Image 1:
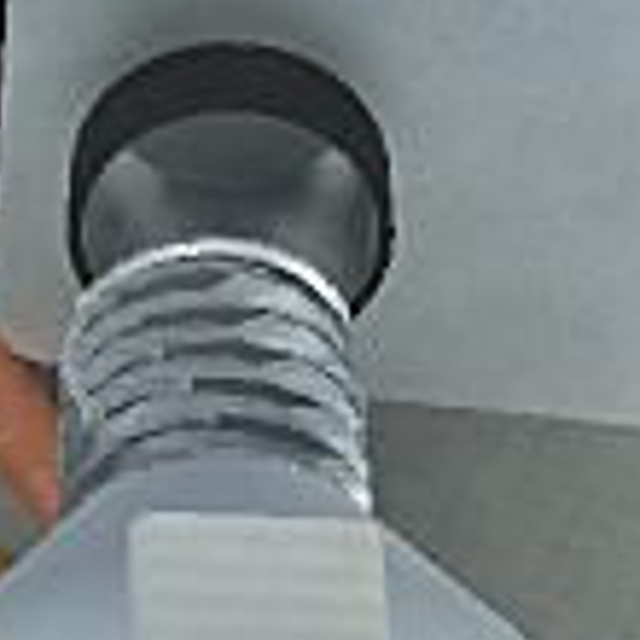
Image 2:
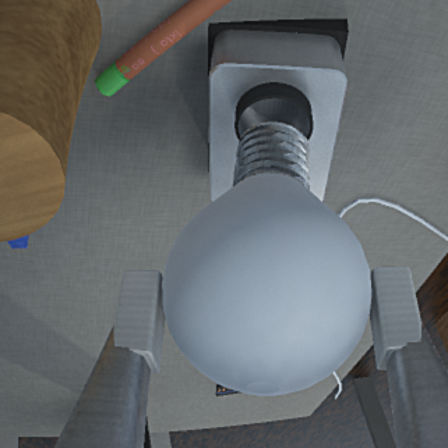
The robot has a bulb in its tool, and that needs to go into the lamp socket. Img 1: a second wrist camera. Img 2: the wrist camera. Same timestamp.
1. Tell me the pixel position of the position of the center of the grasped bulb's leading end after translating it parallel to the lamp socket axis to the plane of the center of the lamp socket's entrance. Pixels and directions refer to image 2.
(272, 123)
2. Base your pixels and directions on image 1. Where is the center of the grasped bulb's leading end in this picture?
(210, 342)
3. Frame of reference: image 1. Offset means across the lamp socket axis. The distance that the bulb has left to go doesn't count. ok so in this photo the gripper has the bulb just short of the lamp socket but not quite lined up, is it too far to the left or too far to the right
too far to the left
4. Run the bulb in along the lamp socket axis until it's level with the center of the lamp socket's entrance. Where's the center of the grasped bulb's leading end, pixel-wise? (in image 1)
(210, 242)
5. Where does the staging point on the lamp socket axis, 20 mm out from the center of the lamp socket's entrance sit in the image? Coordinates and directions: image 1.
(232, 385)
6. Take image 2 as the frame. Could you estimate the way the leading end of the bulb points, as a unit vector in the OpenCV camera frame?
[0.01, -0.76, 0.65]
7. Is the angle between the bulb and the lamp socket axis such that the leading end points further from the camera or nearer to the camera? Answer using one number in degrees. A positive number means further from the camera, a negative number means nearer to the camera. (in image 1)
-3
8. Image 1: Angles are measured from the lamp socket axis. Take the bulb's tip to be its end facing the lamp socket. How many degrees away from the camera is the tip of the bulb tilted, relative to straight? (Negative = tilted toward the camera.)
-3°
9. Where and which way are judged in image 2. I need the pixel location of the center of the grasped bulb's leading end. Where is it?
(273, 147)
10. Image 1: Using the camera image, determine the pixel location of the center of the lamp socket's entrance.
(230, 238)
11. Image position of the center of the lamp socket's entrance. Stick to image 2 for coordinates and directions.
(274, 127)
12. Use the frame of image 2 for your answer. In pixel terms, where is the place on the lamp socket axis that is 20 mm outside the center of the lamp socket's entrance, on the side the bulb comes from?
(275, 162)
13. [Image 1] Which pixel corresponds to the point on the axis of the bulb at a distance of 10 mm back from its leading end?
(213, 425)
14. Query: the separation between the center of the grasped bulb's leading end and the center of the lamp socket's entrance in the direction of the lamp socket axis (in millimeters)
14.0
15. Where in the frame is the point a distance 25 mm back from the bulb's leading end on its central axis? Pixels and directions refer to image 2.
(270, 199)
